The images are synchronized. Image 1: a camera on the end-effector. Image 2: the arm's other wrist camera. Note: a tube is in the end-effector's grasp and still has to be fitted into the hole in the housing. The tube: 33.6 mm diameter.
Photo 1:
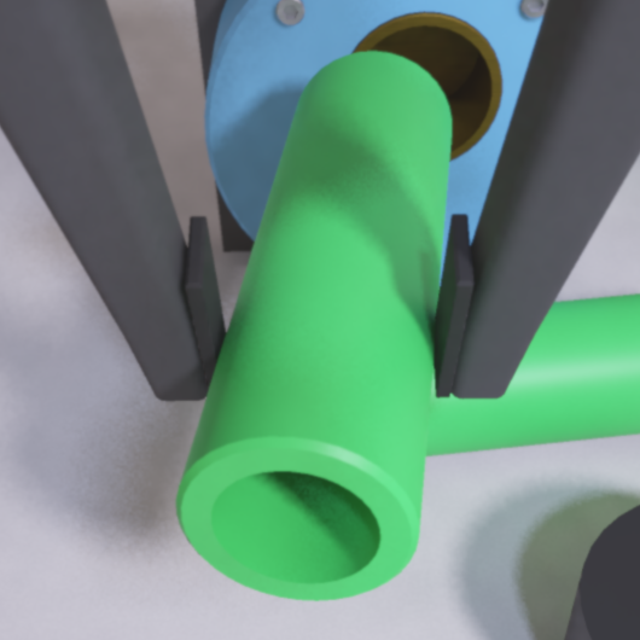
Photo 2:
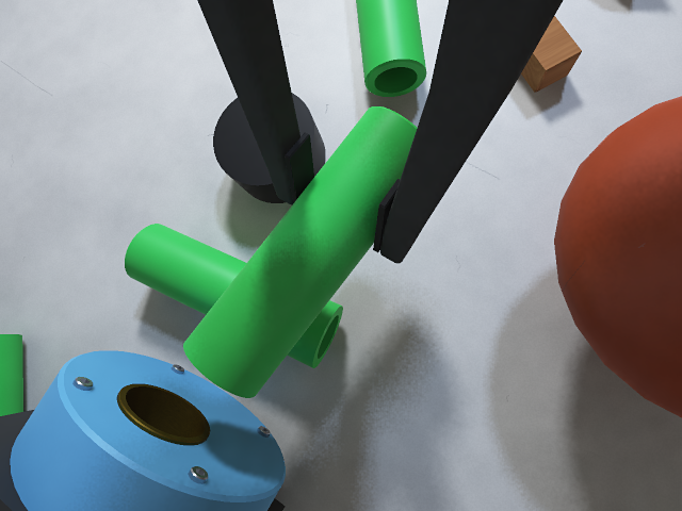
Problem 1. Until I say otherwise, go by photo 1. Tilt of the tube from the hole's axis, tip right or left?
right
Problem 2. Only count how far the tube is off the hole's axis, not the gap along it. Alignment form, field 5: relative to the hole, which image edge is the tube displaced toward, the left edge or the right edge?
Left edge
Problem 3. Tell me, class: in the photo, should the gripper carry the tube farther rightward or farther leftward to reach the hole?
It should carry it farther rightward.
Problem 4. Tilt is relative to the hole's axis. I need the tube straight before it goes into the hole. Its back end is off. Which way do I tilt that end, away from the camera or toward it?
Away from the camera.
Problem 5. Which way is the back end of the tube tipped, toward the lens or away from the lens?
Toward the lens
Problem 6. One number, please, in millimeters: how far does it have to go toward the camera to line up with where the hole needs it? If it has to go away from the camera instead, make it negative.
-9 mm
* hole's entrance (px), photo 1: [420, 96]
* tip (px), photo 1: [372, 128]
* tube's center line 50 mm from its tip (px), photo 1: [346, 263]
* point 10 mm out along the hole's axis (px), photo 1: [423, 116]
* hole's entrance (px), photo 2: [167, 410]
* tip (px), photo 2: [221, 367]
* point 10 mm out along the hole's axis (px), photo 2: [180, 388]
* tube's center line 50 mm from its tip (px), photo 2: [302, 263]
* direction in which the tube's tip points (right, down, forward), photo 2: [-0.61, 0.79, -0.04]
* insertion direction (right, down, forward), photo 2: [-0.51, 0.86, -0.08]
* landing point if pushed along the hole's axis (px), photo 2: [181, 432]
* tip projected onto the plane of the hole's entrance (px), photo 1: [368, 69]
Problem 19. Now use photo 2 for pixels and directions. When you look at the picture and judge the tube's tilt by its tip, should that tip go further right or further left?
The tip should go further right.
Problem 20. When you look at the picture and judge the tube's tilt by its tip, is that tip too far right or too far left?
The tip is too far left.
